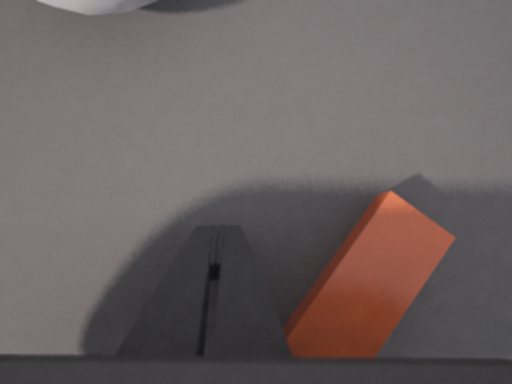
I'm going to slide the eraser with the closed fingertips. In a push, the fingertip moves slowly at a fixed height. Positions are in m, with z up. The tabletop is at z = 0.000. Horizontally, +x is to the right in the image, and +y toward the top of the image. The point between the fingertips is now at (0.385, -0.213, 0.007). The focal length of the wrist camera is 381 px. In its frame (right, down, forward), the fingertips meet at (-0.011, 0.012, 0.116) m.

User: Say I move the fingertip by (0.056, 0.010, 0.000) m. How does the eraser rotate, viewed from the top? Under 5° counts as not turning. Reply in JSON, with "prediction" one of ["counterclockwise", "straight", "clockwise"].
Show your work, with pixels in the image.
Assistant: The push goes from (219, 232) to (401, 199).
In the image, it goes mostly right.
The center of mass is at (361, 291).
The push's line passes above the center of mass.
Pushing right, above the center of mass, turns it clockwise.
Answer: {"prediction": "clockwise"}

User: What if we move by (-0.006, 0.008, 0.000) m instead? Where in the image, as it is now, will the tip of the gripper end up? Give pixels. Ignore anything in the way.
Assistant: (199, 207)

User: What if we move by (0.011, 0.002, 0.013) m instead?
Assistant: (257, 223)

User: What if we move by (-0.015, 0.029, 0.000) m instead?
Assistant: (172, 140)

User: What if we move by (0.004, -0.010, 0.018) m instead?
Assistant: (228, 273)
